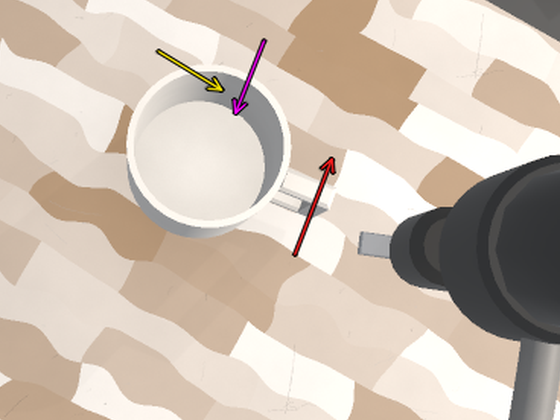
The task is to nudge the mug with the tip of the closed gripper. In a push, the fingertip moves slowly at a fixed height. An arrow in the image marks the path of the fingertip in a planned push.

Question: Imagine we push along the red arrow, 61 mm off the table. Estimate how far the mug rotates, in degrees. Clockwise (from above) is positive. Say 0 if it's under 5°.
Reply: -27
